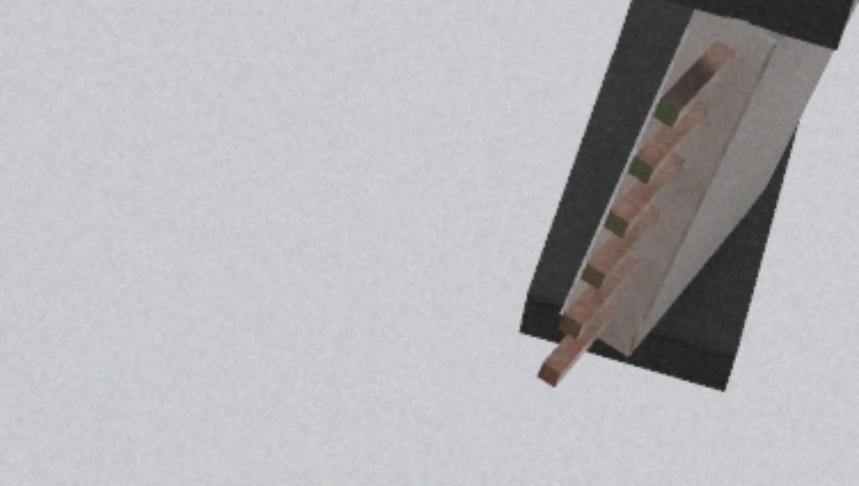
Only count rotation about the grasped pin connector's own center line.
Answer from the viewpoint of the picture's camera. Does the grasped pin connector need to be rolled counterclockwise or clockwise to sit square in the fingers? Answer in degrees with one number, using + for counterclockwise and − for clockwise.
+4.4
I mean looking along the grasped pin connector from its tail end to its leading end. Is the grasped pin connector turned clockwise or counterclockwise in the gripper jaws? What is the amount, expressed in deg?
4.4 degrees counterclockwise
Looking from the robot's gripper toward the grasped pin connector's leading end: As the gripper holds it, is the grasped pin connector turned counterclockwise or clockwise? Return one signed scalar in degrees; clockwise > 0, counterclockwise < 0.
-4.4
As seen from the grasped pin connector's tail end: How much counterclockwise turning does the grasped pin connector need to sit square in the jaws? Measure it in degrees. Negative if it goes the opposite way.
-4.4
